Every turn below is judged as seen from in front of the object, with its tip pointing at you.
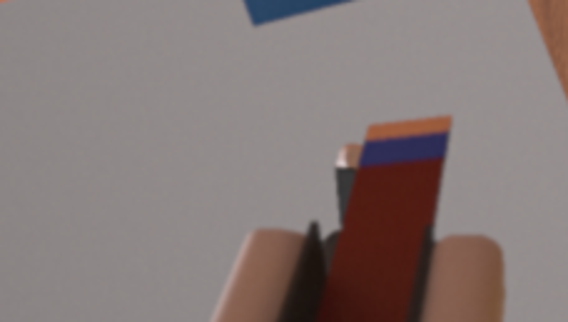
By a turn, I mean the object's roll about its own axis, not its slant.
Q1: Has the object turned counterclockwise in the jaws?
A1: No
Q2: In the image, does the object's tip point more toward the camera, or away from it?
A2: Away
